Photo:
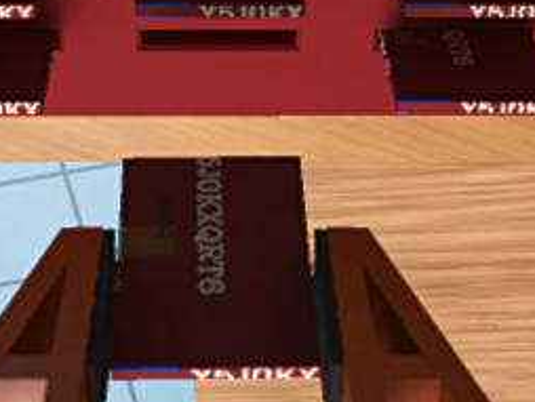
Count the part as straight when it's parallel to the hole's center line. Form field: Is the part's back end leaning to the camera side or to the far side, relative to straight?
The back end leans 12° to the far side.
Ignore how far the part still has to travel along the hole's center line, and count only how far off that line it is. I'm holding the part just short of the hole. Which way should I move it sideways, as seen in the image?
Right.
